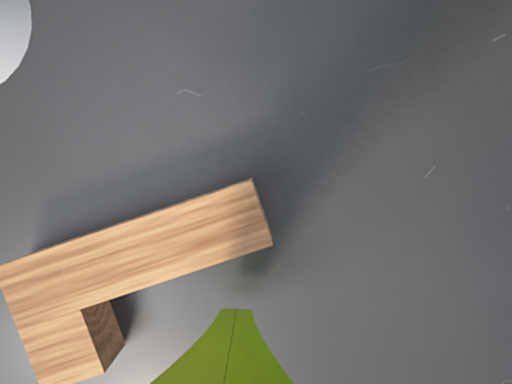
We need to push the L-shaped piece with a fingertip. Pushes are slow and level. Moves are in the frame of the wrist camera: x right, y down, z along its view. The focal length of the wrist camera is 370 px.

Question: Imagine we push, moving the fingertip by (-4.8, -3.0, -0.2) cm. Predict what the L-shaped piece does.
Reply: It slides, and turns counterclockwise by about 25° (seen from above).
